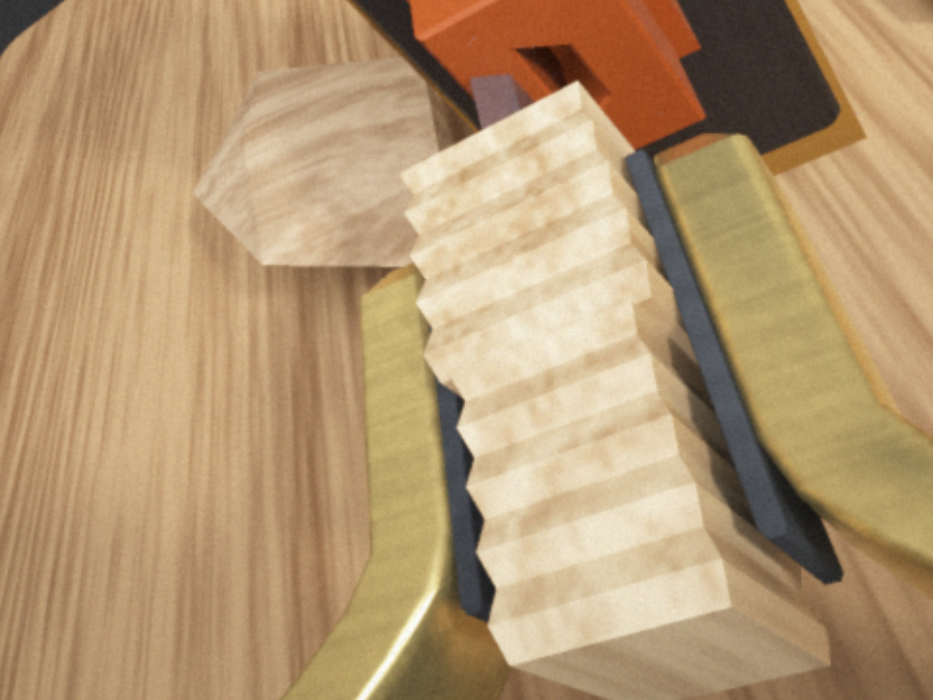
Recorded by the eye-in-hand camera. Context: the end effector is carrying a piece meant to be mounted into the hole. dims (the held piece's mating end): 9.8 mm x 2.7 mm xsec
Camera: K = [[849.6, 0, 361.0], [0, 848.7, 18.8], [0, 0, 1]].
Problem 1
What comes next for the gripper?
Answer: Move the piece 4.5 mm to the right. Then slide it straight in.

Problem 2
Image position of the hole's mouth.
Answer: [569, 82]

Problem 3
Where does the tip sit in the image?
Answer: [514, 102]

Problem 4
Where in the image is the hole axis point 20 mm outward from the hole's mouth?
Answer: [643, 312]

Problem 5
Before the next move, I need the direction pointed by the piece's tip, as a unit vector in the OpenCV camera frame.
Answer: [-0.07, -0.64, 0.76]

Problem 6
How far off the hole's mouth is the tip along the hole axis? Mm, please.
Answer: 0.2 mm

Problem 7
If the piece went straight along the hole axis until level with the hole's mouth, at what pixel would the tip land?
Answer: [514, 100]
